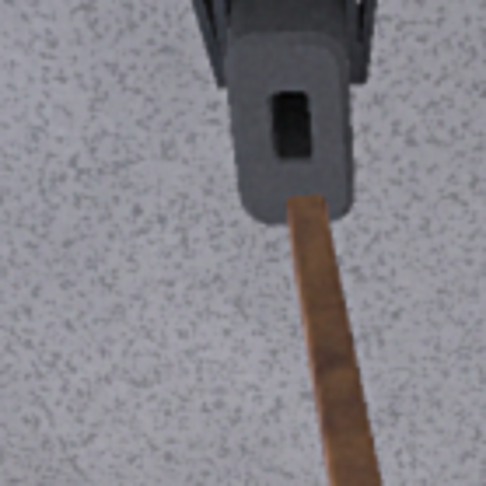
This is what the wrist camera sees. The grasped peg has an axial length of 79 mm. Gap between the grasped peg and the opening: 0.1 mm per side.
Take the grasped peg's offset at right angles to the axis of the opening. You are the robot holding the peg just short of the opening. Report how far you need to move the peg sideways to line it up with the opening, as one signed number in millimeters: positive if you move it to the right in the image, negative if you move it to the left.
-2.4 mm
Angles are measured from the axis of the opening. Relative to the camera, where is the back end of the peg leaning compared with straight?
Away from the camera
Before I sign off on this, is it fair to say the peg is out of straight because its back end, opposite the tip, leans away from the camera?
Yes
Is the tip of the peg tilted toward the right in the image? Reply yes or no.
no
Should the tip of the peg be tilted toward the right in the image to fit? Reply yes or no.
yes
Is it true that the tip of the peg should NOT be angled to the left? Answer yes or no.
yes
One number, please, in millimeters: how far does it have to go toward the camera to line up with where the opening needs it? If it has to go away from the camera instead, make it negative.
+4.6 mm
